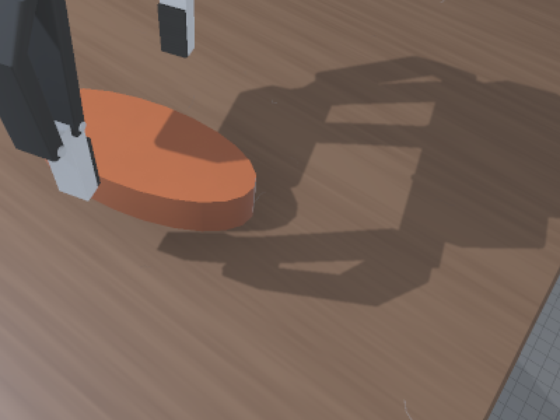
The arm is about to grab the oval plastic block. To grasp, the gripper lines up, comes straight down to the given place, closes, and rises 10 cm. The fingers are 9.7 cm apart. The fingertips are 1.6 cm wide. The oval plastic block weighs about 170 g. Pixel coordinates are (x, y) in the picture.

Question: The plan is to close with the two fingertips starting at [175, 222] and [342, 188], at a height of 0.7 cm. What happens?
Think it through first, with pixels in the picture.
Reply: Way in: a finger hits the oval plastic block at [172, 199].
Answer: A finger hits the oval plastic block on the way in.
